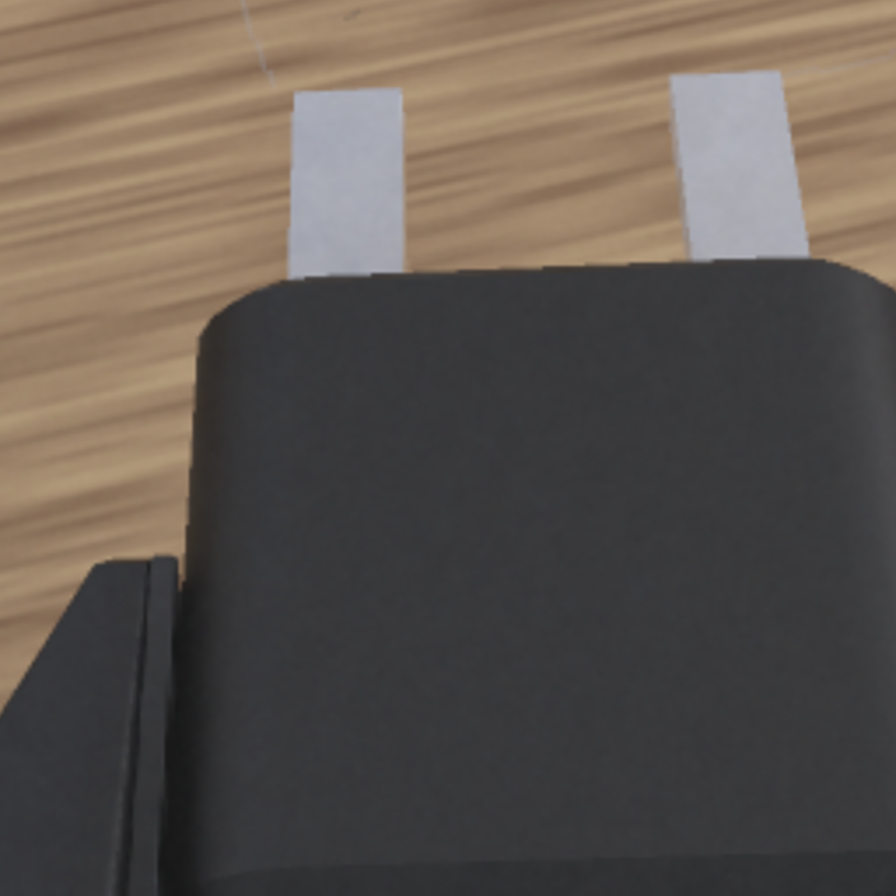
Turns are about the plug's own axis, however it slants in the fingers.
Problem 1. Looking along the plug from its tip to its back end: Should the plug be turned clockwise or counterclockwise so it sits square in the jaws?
counterclockwise
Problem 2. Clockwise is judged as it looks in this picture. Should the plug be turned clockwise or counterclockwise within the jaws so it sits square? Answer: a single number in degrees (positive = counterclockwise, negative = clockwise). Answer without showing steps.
-4
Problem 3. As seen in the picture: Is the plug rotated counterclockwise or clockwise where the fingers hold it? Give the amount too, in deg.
4 degrees counterclockwise
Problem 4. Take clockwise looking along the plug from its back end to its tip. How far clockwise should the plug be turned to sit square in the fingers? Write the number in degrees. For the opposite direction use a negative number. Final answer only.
+4
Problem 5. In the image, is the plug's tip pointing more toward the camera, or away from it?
away
